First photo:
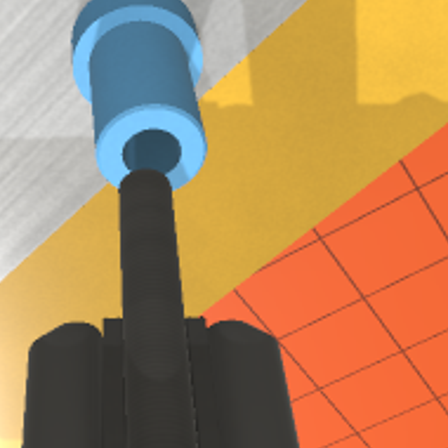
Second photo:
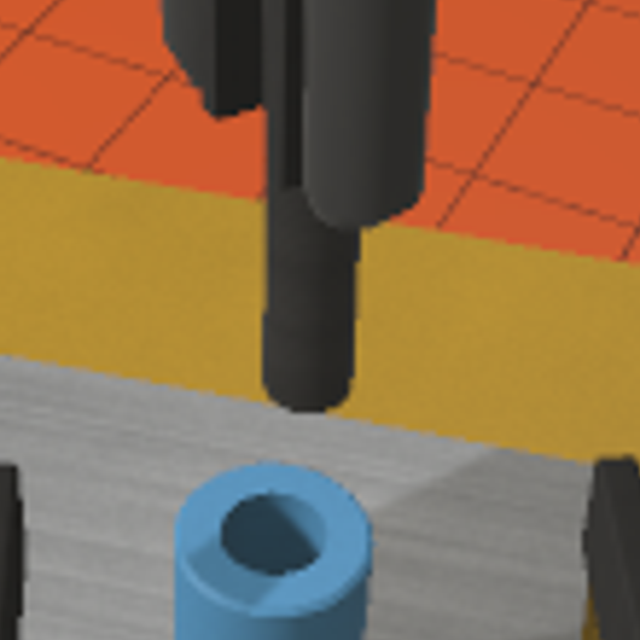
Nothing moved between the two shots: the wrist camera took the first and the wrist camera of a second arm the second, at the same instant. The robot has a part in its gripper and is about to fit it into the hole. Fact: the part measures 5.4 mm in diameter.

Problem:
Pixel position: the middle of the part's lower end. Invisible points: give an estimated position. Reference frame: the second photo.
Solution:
(307, 382)
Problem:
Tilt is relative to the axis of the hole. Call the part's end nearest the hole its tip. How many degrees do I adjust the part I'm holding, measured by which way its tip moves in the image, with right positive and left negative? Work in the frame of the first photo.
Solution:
-3°
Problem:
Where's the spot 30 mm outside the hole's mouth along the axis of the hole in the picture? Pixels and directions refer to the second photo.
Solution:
(292, 151)
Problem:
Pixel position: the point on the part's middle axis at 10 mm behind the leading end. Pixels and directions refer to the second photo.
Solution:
(311, 251)
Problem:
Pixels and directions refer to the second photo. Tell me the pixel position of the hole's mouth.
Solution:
(273, 533)
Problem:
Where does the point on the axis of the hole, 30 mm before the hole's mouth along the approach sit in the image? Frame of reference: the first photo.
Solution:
(183, 354)
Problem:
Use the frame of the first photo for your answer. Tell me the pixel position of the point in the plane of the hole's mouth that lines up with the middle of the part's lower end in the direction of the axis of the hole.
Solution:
(136, 132)
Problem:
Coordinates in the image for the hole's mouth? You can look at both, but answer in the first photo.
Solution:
(151, 153)
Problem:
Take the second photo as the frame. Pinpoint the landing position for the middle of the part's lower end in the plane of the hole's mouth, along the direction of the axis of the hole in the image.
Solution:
(300, 498)
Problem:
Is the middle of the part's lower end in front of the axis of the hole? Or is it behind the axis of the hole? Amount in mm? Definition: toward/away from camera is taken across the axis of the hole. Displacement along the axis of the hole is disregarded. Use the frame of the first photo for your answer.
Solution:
3.1 mm in front
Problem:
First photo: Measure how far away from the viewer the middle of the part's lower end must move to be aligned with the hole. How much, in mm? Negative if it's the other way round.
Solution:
+3.1
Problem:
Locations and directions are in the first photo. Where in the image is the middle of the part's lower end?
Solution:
(145, 190)
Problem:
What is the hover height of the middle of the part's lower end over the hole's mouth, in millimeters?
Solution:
10.3
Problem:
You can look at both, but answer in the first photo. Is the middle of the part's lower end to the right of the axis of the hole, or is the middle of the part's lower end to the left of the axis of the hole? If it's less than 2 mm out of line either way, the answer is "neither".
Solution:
neither
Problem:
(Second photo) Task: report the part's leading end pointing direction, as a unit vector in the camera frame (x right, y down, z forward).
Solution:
[0.00, 0.76, 0.64]
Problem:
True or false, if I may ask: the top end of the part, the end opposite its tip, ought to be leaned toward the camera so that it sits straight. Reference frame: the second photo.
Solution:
True
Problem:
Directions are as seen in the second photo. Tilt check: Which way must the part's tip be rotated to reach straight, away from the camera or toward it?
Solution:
The tip must be rotated 2° away from the camera.
